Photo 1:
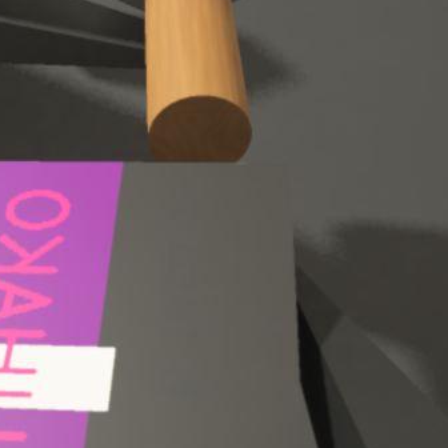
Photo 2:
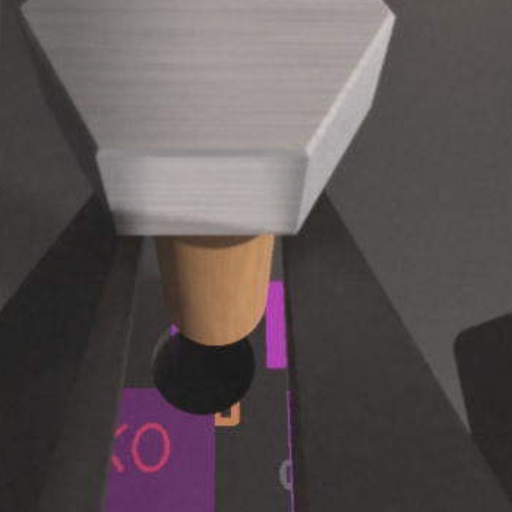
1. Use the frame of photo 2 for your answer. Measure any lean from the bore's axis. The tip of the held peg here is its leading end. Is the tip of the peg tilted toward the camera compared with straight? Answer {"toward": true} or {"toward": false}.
{"toward": false}
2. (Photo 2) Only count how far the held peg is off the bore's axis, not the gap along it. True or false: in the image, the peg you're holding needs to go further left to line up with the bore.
True
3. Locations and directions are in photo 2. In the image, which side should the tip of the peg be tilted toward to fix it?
Left
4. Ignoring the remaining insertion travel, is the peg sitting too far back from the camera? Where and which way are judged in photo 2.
Yes.
